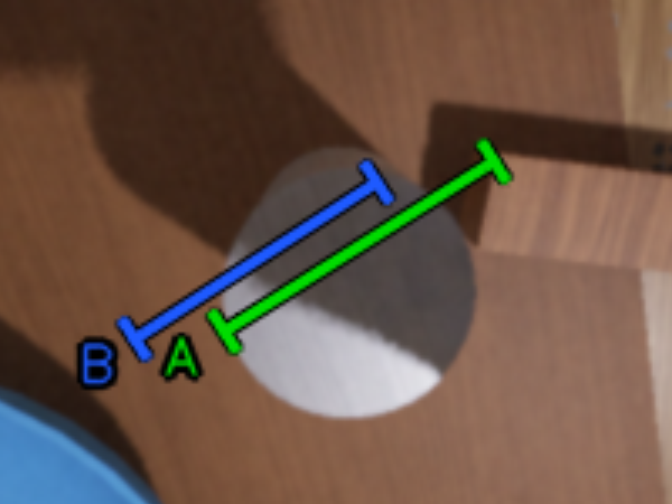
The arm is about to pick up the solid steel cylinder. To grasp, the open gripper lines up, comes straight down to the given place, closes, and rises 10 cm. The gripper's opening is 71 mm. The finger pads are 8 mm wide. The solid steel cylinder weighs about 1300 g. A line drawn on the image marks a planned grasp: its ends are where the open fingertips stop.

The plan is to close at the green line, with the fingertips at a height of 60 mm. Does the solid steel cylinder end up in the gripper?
Yes.
